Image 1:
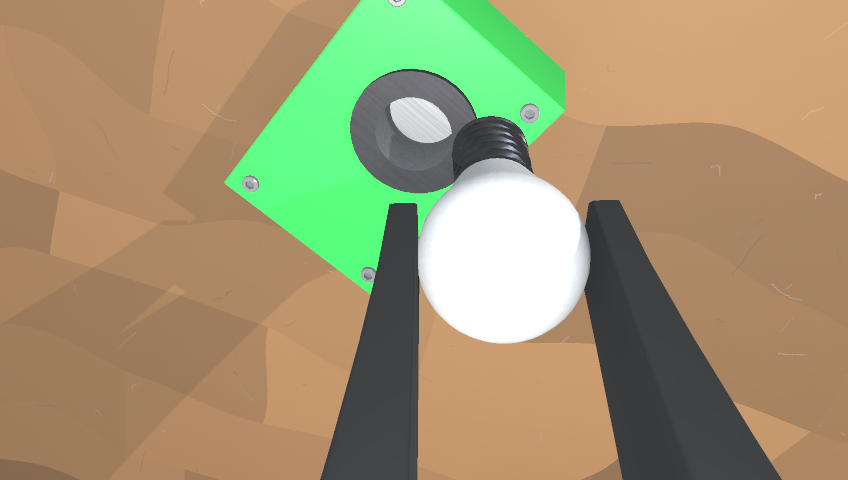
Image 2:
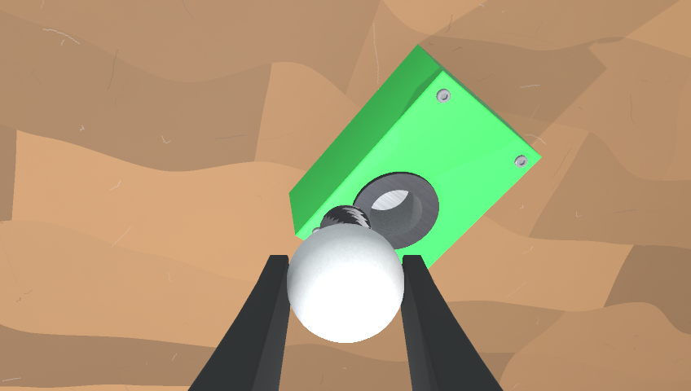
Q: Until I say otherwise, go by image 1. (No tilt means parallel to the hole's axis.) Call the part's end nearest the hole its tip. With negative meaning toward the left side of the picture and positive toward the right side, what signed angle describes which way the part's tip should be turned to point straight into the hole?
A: +12°
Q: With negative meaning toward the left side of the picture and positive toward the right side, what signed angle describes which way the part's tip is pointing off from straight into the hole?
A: -12°
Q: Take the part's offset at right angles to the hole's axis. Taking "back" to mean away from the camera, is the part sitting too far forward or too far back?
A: too far forward
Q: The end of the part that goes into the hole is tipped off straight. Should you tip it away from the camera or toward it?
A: away
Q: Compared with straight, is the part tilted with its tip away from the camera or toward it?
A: It's tilted with its tip toward the camera.
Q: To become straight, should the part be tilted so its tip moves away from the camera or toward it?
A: It should be tilted so its tip moves away from the camera.
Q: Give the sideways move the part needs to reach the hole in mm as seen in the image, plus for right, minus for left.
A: -17.2 mm
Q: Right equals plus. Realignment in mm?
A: -17.2 mm
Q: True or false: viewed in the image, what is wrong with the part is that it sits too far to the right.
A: True
